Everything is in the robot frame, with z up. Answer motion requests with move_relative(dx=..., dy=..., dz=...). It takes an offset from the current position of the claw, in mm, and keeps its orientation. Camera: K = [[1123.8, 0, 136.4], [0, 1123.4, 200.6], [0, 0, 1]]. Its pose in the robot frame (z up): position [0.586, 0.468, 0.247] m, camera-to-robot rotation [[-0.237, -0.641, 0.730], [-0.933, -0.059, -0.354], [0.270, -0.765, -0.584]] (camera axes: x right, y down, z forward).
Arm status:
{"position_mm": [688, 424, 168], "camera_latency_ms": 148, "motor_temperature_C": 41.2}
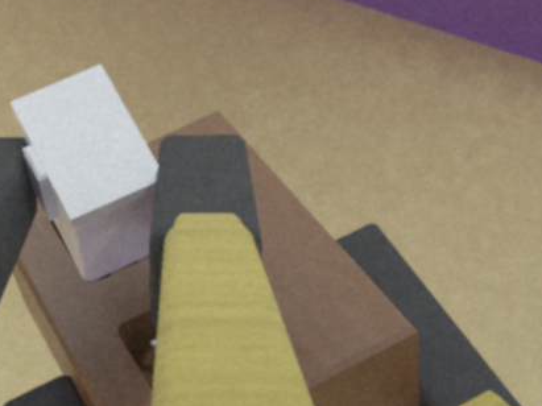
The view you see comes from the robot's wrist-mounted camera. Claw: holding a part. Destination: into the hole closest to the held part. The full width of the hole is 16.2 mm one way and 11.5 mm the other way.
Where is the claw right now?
[688, 424, 168]
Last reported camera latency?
148 ms
